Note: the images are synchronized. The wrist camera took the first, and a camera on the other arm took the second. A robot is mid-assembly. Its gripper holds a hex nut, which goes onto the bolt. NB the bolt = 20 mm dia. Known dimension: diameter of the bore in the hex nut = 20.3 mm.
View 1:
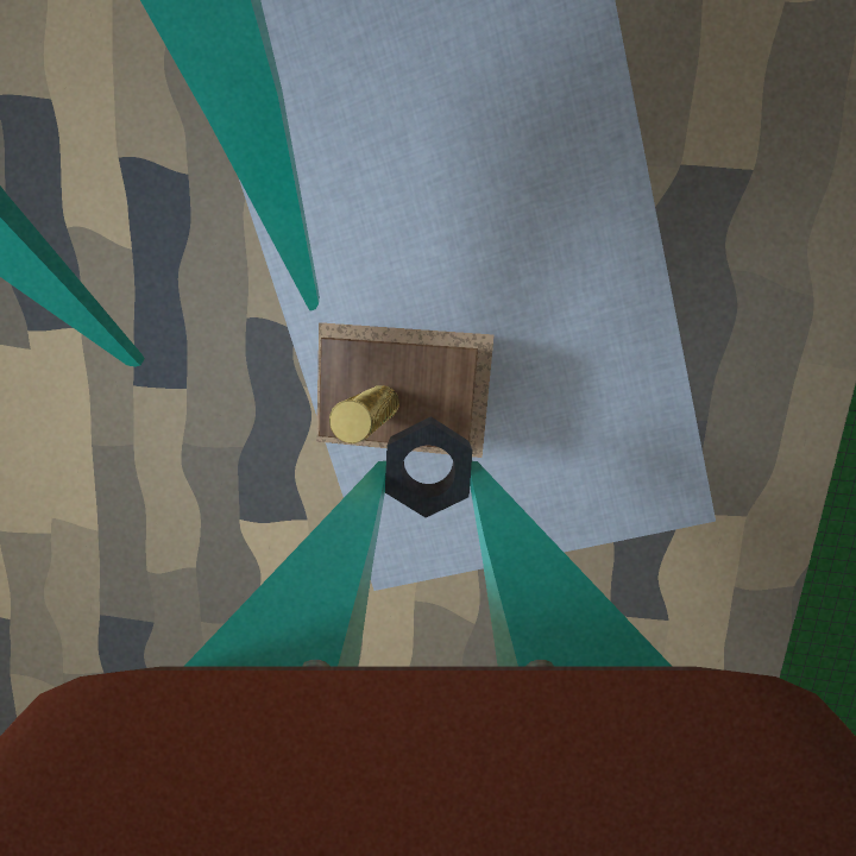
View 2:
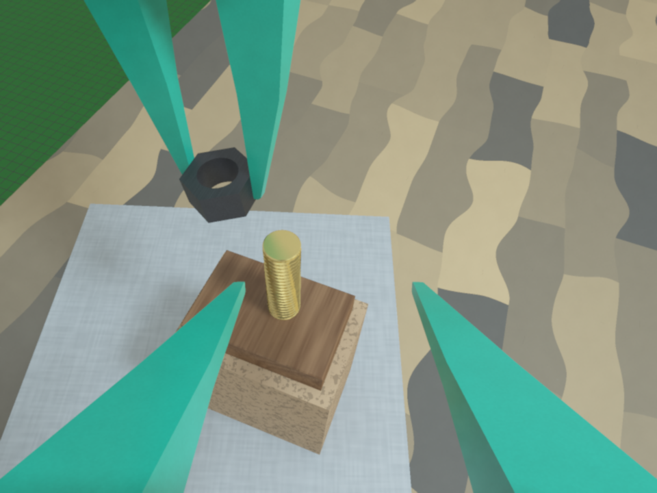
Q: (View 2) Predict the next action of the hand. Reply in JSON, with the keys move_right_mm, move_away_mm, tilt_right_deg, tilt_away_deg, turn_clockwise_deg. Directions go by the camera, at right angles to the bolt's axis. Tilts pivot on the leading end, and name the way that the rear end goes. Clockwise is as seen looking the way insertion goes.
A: {"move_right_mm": 25.1, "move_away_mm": -28.1, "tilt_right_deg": 6, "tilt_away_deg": -2, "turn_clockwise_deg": 0}
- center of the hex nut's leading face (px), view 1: (428, 460)
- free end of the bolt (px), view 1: (350, 422)
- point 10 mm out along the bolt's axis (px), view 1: (343, 426)
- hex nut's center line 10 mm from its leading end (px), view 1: (428, 466)
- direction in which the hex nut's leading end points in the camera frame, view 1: [0.00, -0.18, 0.98]
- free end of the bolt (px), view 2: (281, 244)
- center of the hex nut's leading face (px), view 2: (225, 196)
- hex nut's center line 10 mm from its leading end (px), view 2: (221, 182)
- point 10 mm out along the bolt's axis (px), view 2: (281, 232)
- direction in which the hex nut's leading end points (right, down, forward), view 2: [0.06, 0.59, 0.81]
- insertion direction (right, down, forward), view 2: [-0.06, 0.57, 0.82]
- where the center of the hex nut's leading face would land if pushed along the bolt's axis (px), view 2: (227, 206)
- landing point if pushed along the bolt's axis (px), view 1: (430, 455)
